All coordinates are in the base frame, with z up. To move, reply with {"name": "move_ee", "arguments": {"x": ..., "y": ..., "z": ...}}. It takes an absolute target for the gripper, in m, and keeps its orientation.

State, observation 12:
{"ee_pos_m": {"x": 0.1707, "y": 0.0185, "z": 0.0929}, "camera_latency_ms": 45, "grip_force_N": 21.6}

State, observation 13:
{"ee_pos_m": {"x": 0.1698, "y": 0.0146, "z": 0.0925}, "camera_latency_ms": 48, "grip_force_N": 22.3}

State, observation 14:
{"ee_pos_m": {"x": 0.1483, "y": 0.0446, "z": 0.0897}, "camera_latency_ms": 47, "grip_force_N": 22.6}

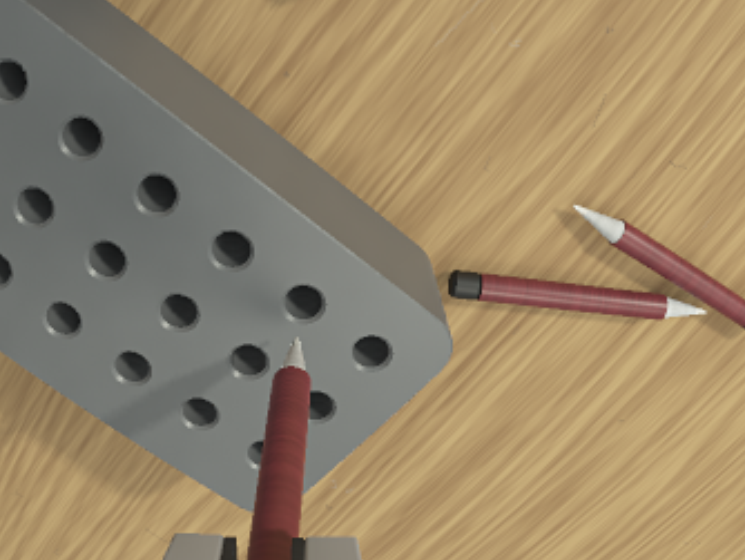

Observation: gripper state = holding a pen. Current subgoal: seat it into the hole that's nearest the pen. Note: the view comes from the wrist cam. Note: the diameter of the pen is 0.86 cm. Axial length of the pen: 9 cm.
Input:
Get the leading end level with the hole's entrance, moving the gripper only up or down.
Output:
{"name": "move_ee", "arguments": {"x": 0.1483, "y": 0.0446, "z": 0.0835}}
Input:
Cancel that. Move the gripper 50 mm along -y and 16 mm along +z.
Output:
{"name": "move_ee", "arguments": {"x": 0.1483, "y": -0.0054, "z": 0.1057}}
